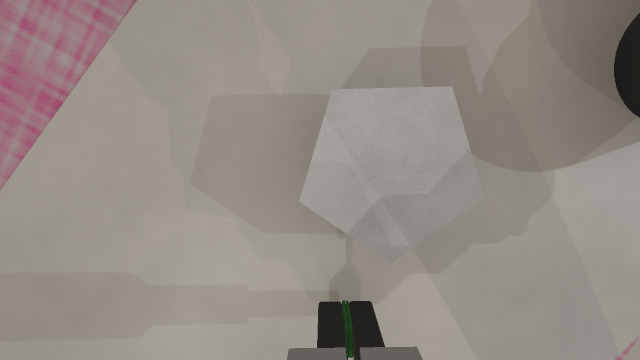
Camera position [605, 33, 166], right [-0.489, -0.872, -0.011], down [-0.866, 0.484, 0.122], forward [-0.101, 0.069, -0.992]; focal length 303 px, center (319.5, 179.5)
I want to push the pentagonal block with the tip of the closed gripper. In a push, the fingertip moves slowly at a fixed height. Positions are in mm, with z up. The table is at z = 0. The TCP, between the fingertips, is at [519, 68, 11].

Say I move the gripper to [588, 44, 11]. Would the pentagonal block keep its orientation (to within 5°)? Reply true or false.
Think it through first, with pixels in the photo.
The push goes from [345, 313] to [321, 181].
In the photo, it goes mostly up.
The center of mass is at [381, 165].
The push's line passes left of the center of mass.
Pushing up, left of the center of mass, turns it clockwise.
Answer: false
